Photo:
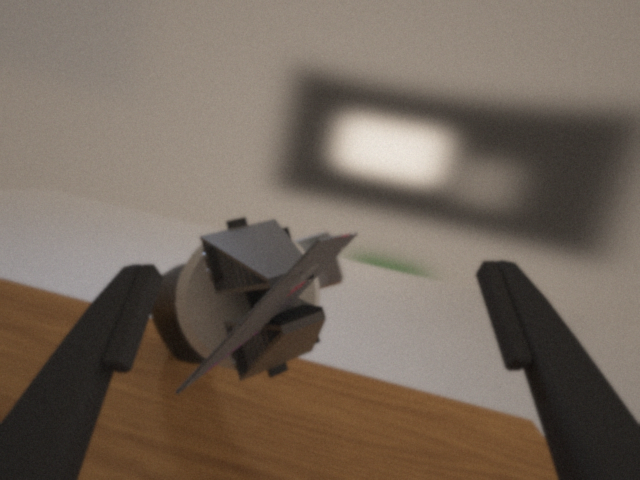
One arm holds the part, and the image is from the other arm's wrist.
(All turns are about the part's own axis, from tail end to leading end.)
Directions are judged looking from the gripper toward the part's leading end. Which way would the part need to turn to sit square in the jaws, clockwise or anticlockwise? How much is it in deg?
anticlockwise, 30.5°
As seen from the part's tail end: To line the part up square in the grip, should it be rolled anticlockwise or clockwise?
anticlockwise
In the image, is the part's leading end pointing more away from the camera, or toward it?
toward
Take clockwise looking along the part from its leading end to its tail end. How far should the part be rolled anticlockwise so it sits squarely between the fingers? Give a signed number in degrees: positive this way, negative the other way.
-30.5
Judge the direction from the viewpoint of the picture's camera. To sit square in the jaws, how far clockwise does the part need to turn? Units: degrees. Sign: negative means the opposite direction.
30.5
